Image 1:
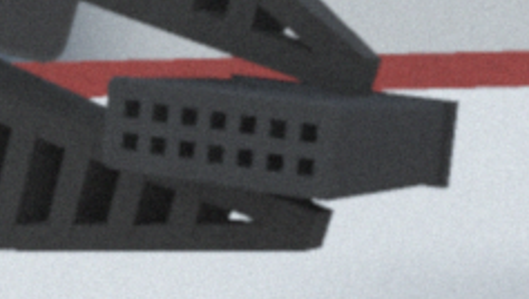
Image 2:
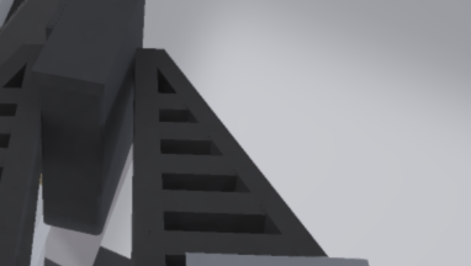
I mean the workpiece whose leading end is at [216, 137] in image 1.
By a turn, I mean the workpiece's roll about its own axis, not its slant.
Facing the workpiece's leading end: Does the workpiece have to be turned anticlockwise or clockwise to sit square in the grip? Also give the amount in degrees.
Clockwise, 13°
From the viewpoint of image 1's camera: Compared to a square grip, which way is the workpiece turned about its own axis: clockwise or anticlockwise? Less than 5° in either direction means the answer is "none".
Anticlockwise
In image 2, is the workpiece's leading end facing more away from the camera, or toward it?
Away
